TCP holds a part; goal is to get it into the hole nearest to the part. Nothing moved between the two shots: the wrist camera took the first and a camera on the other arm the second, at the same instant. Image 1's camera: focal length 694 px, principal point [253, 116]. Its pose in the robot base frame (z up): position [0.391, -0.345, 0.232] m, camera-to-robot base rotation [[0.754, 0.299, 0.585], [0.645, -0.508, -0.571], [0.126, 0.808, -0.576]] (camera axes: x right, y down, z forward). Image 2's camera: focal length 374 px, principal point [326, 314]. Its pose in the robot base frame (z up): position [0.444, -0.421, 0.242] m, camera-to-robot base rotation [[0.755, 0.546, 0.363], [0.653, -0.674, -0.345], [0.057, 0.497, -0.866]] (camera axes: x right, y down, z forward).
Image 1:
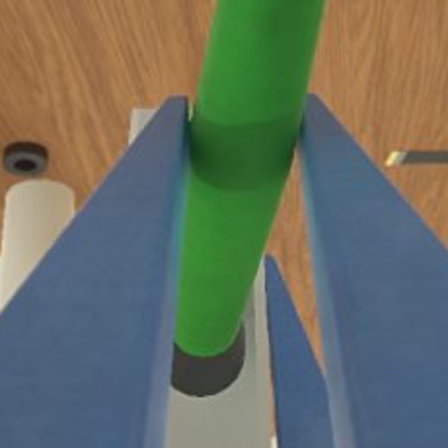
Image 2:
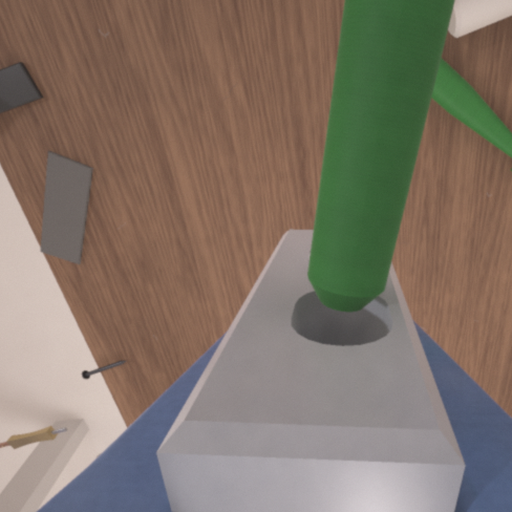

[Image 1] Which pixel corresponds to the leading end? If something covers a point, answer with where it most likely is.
[202, 317]
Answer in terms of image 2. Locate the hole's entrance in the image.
[341, 312]
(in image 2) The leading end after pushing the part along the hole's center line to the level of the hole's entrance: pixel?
[341, 303]
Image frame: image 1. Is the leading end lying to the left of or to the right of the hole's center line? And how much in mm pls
1 mm right
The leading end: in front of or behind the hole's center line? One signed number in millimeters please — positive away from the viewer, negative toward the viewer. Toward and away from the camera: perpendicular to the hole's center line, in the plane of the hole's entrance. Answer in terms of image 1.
3
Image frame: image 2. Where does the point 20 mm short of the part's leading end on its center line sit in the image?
[367, 162]
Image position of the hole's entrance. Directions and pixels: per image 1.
[202, 338]
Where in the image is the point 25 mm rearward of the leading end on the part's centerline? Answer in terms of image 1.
[216, 249]
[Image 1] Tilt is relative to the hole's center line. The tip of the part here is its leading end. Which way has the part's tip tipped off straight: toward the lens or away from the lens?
Away from the lens, by 2°.
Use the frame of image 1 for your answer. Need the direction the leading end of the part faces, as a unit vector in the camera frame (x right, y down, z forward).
[-0.14, 0.62, 0.77]
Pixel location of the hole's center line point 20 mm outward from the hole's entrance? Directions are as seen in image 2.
[345, 170]
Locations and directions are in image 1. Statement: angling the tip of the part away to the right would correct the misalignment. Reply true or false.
true
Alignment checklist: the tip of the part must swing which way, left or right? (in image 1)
right
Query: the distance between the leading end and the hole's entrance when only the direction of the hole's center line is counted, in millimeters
1
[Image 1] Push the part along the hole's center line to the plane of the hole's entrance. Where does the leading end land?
[202, 320]
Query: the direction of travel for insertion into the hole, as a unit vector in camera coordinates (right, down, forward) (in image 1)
[0.00, 0.63, 0.78]
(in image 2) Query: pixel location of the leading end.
[342, 297]
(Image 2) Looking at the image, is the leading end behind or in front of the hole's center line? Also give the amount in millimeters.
3 mm behind
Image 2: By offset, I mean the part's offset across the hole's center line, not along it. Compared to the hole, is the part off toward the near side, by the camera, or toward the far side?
Toward the far side, 3 mm.
